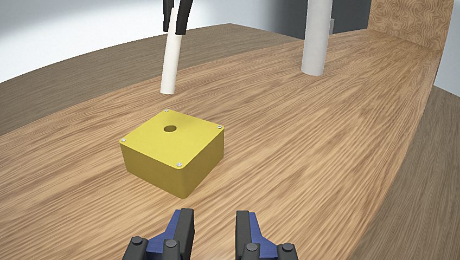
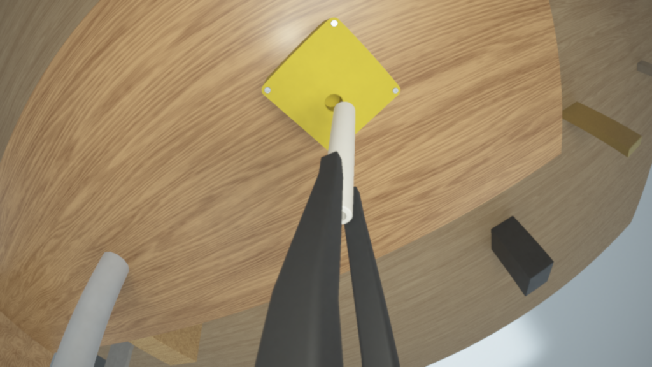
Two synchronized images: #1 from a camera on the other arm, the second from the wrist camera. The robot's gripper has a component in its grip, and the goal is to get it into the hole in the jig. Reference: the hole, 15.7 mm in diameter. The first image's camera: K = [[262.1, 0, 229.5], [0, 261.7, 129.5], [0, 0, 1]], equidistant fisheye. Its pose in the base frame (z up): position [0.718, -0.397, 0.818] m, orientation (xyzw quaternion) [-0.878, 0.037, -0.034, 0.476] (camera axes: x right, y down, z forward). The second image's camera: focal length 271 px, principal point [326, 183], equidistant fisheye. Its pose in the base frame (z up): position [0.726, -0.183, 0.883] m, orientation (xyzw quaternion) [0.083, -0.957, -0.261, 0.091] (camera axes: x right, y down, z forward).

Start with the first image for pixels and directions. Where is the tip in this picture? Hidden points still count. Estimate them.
[167, 93]
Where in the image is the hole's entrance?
[170, 128]
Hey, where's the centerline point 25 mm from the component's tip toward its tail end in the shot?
[169, 70]
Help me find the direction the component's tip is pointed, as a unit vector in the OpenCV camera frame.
[-0.15, 0.96, 0.25]
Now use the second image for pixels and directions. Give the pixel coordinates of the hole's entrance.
[334, 103]
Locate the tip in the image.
[344, 111]
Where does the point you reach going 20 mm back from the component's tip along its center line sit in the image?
[343, 126]
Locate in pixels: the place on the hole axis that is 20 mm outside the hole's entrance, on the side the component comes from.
[338, 109]
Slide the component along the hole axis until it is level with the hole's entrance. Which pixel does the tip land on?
[333, 96]
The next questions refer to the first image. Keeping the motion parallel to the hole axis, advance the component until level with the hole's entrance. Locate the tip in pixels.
[171, 130]
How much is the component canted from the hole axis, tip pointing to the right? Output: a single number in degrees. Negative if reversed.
-12
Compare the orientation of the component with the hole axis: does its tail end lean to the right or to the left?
Right
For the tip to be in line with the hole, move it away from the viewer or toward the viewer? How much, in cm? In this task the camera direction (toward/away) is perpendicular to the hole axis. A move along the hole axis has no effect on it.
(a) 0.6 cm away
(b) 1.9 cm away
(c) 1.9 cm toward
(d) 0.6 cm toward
a
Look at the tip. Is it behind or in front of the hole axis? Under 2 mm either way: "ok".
In front
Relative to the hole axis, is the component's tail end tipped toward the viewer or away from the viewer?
Away
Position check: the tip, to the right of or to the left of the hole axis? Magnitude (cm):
0.1 cm right
